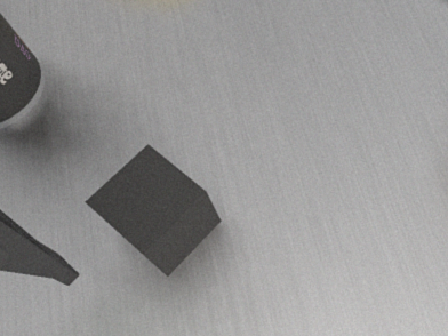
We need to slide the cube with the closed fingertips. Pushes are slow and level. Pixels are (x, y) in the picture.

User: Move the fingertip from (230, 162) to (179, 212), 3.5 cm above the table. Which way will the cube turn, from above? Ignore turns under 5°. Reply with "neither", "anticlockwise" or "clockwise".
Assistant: clockwise
